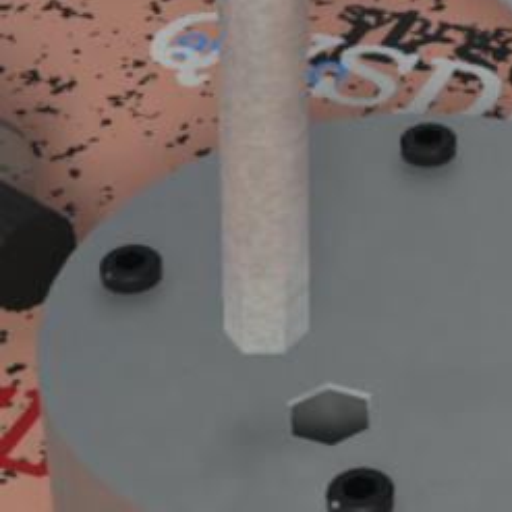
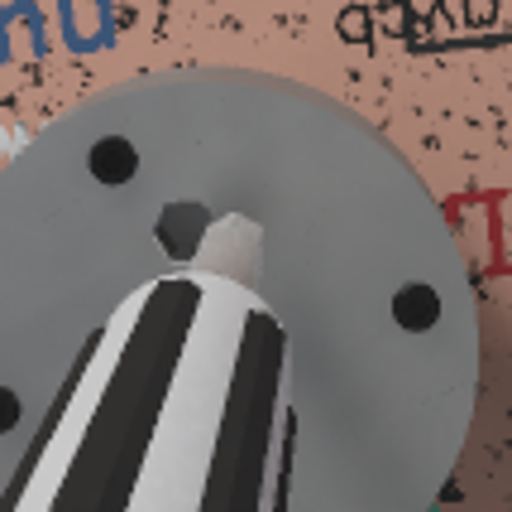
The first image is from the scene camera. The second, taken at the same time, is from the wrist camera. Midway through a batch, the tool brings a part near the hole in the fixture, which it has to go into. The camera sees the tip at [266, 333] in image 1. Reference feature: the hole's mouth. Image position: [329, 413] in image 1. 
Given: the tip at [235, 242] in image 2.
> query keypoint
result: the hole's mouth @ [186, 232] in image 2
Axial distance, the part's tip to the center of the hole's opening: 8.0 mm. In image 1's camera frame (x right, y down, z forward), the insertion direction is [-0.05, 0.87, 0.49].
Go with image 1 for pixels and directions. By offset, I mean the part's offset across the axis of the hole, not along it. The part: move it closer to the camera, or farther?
Closer
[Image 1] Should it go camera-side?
Yes.
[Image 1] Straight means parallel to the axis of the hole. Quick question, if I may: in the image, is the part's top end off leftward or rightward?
It is off 3° rightward.
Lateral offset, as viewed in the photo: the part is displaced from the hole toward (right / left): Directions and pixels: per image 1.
Left
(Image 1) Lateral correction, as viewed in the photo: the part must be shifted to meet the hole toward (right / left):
Right
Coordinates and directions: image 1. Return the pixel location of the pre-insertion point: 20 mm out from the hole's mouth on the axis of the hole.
[320, 254]
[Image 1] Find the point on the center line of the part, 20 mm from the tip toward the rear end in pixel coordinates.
[264, 169]
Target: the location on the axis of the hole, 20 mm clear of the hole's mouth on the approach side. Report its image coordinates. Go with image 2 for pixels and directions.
[177, 261]
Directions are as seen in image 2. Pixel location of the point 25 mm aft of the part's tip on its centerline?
[220, 287]
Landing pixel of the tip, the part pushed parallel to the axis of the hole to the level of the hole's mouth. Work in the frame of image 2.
[237, 230]
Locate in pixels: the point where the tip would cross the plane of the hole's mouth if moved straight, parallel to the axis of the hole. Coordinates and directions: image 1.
[270, 395]
